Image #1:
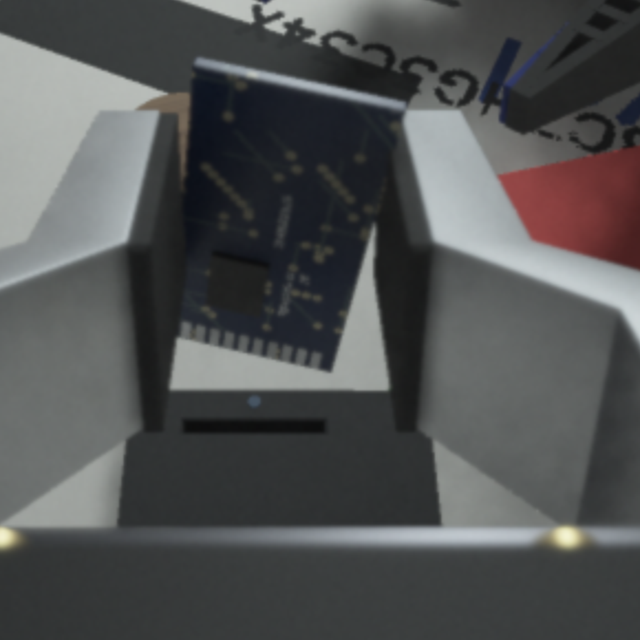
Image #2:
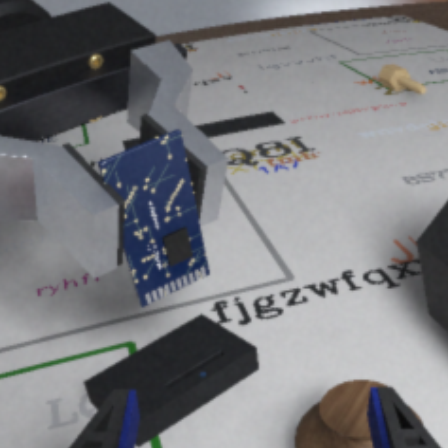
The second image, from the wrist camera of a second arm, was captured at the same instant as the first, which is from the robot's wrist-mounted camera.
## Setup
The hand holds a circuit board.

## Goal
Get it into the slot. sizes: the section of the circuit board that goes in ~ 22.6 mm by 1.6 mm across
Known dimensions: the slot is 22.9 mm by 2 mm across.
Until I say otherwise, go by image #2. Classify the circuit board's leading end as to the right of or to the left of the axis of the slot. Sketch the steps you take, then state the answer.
Bottom at [175, 289], slot at [194, 369]
Gap along the axis ≈ 28.8 mm
Pushed straight in, it lands at [190, 366]
Its miss has a component of 4.0 px to the left
Scale that way ≈ 3.17 px/mm
Offset = 4.0 / 3.17 = 1.3 mm
Answer: left

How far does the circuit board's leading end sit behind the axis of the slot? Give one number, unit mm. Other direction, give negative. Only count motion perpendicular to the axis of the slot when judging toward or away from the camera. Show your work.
Image #2: bottom at [175, 289], slot at [194, 369]
Image #1: bottom at [252, 350], slot at [254, 426]
Let g be the gap along the axis, d the offset away from image #2's camera, and s the offset to the right in image #2
s ≈ -1.3 mm
In image #2 it looks 23.6 mm out along the axis: 0.78 g + 0.63 d = 23.6
In image #1 it looks 10.1 mm out along the axis: 0.42 g - 0.76 d + 0.5 s = 10.1
Solving: g = 28.8 mm, d = 1.8 mm
Answer: 1.8

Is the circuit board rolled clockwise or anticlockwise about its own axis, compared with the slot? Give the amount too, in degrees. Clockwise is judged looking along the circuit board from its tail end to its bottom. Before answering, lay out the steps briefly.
Across its bottom, its midline runs from [141, 306] to [209, 273]
Matched to the slot, that would run from [145, 310] to [204, 270]
So it's rolled about 11° clockwise
Answer: clockwise, 11°

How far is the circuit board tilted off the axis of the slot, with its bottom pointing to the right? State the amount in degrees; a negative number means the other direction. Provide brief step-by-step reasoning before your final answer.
Bottom at [175, 289]
30 mm back along its center line: [154, 204]
If it were straight, that would be at [158, 196]
The difference has a component of 5.7 px to the left
At about 3.76 px/mm, that's 5.7 / 3.76 = 1.5 mm
Its tail end leans asin(1.5 / 30) = 3° that way, so its bottom points to the right
Answer: 3

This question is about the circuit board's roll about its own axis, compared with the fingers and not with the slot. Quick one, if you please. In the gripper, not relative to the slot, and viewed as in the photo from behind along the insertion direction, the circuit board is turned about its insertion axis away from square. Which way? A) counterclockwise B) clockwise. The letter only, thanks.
B

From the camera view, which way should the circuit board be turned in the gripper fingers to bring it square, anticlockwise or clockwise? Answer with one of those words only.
anticlockwise

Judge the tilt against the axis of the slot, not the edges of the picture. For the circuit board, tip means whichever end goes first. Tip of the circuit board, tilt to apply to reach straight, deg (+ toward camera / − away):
8°

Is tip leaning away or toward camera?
away
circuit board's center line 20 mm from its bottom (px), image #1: [268, 257]
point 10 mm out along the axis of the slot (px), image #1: [253, 398]
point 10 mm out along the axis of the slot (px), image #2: [190, 343]
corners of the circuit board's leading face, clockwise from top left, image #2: [140, 305], [207, 272], [210, 274], [142, 308]
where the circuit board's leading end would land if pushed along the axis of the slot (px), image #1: [254, 439]

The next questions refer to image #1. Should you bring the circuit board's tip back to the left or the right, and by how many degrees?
The right, 7°

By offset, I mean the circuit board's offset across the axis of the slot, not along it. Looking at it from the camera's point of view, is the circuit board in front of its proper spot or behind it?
front

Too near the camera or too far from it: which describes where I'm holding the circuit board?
Too near the camera.
